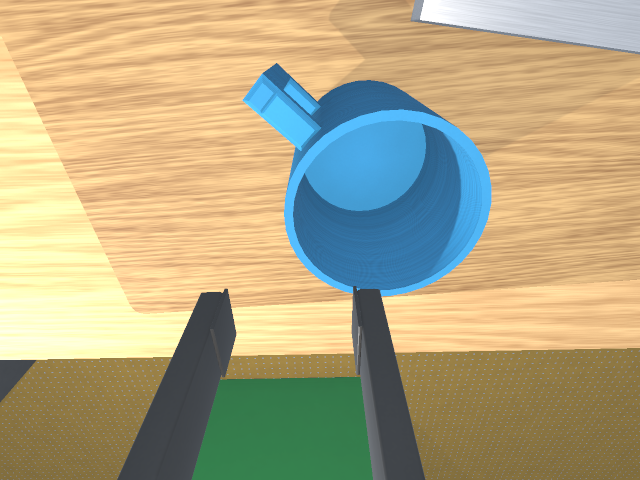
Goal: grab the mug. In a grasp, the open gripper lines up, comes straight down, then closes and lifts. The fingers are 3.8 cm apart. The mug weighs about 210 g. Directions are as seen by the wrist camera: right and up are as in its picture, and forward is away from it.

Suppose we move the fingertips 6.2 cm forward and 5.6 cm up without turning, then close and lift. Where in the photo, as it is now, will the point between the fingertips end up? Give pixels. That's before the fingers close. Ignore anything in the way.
(302, 171)

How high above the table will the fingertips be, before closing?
3.9 cm

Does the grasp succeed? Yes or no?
Yes

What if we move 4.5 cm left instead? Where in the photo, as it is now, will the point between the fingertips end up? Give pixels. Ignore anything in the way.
(151, 310)

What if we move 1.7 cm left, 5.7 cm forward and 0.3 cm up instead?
(266, 280)
